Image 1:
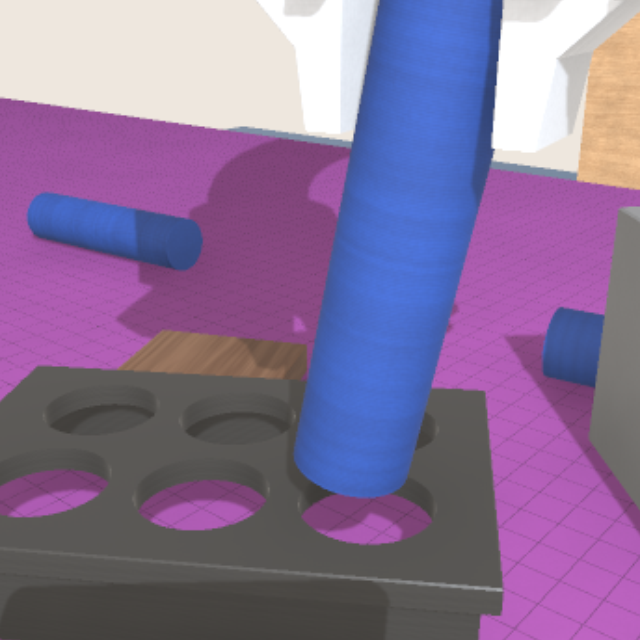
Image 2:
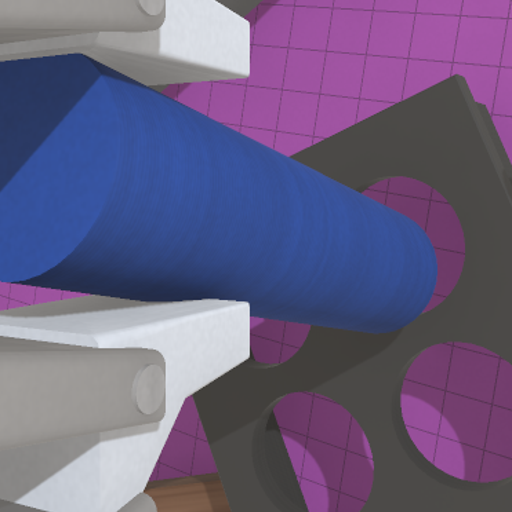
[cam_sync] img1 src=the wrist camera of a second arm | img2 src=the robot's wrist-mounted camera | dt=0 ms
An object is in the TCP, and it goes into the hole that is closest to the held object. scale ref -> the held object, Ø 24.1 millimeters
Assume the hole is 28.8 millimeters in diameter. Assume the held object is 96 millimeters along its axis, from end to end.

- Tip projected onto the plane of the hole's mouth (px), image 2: (392, 267)
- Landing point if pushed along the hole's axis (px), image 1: (350, 497)
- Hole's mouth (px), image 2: (394, 246)
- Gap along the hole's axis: 8.8 mm
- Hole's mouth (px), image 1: (366, 503)
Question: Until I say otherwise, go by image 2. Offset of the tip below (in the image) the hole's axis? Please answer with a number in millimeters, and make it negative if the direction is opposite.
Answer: 3.9
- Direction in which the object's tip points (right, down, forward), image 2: [0.51, 0.19, 0.84]
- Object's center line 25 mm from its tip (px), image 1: (374, 356)
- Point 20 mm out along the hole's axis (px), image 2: (355, 253)
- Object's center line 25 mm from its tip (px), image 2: (322, 254)
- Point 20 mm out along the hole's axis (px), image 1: (369, 417)
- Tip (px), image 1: (351, 460)
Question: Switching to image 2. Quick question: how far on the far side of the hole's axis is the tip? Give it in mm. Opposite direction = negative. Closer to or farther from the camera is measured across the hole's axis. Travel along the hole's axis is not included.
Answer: 1.3
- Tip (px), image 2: (376, 270)
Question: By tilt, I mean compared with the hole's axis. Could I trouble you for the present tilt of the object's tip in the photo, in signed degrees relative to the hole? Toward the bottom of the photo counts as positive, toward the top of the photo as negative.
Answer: +11°
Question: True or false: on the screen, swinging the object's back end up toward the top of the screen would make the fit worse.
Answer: True
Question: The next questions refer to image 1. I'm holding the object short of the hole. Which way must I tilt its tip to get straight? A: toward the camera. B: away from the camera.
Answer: A
